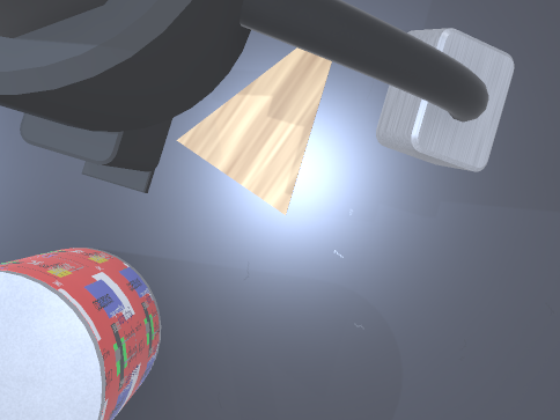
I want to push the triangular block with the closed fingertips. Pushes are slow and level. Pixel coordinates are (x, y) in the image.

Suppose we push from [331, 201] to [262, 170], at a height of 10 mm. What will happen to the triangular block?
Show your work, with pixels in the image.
In the image, it goes mostly left.
The center of mass is at [271, 125].
The push's line passes below the center of mass.
Pushing left, below the center of mass, turns it clockwise.
Answer: It slides, and turns clockwise by about 25° (seen from above).
